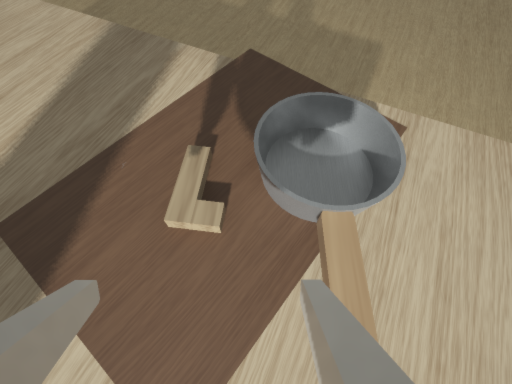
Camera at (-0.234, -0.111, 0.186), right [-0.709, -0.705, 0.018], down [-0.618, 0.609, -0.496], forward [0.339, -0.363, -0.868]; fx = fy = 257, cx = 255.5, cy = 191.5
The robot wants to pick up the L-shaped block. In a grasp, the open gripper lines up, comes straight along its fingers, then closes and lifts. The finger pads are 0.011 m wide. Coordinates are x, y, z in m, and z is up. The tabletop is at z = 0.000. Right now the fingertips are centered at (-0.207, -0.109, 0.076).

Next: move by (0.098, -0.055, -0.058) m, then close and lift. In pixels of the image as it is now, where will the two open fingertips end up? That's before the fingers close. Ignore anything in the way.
(137, 159) and (239, 160)

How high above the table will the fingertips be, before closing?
0.017 m

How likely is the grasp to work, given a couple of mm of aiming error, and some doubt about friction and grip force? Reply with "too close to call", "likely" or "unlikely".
too close to call
